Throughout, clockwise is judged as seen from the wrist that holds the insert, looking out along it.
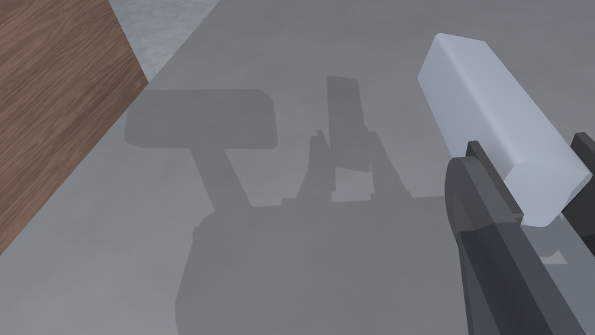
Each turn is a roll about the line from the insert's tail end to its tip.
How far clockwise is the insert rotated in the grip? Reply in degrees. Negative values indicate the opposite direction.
16
